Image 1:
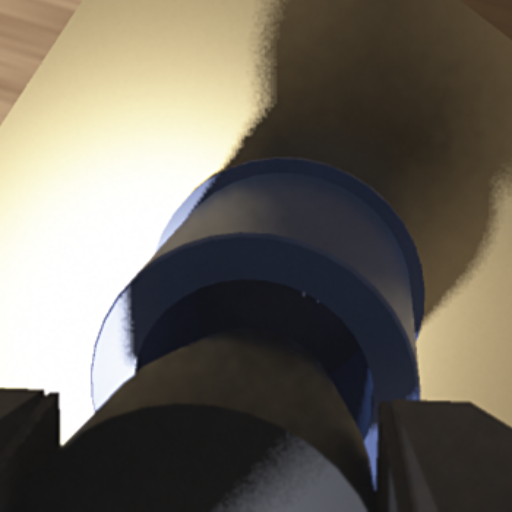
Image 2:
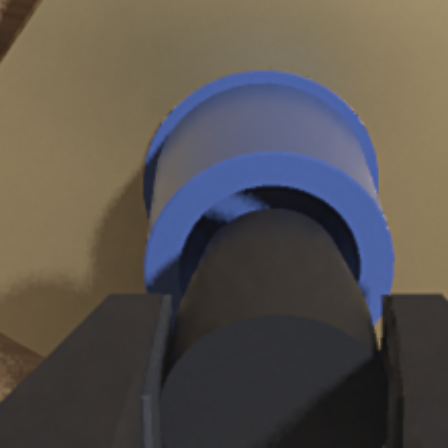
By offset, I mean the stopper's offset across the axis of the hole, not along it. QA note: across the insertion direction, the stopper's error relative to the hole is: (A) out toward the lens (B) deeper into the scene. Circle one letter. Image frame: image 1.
B
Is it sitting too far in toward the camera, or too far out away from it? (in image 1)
Too far out away from it
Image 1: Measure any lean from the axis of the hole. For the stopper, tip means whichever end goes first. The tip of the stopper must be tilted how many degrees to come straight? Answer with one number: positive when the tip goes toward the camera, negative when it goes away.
+6°
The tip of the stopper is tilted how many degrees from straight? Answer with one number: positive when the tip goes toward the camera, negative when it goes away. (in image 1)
-6°
